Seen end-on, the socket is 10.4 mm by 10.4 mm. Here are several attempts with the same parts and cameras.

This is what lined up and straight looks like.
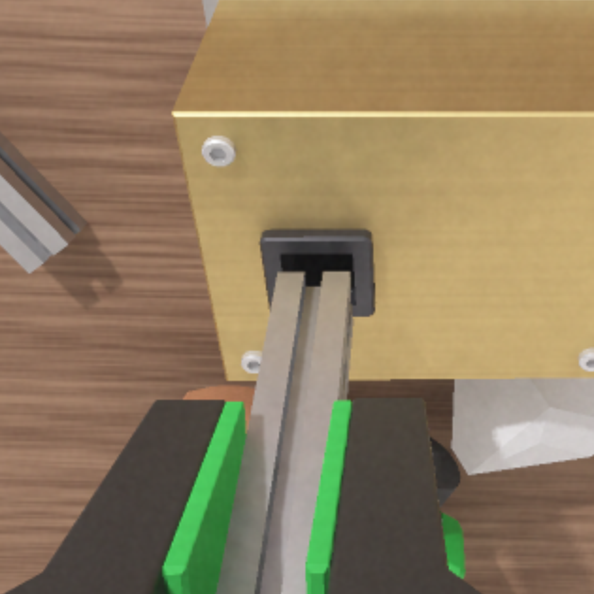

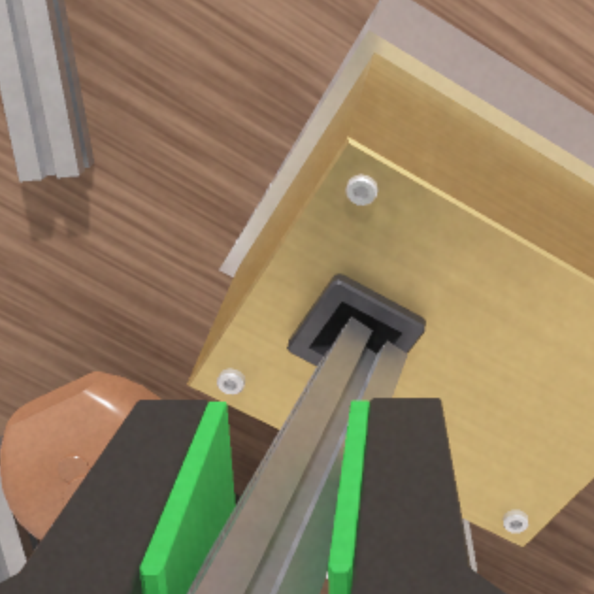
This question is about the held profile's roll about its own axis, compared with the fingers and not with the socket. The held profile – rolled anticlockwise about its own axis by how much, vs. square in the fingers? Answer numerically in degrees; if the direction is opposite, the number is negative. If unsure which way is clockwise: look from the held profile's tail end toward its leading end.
-33.4
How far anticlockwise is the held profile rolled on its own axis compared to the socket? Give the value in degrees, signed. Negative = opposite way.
0.1
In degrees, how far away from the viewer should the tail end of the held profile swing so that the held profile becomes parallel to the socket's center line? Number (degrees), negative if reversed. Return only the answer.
12.4
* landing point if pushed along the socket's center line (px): (363, 352)

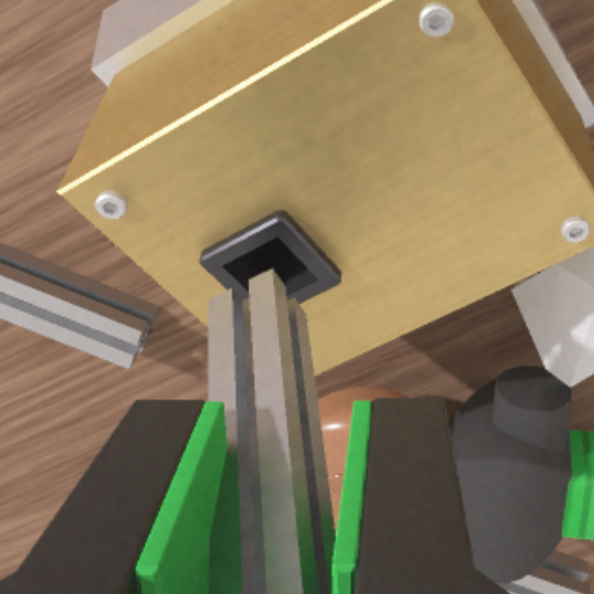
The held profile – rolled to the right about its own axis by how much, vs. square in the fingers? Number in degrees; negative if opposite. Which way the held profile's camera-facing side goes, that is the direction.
-23.5
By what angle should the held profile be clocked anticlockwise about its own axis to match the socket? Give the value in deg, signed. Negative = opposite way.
8.1
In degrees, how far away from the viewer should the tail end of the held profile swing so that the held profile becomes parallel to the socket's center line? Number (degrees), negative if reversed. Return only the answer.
3.8
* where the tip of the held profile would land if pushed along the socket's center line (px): (264, 267)
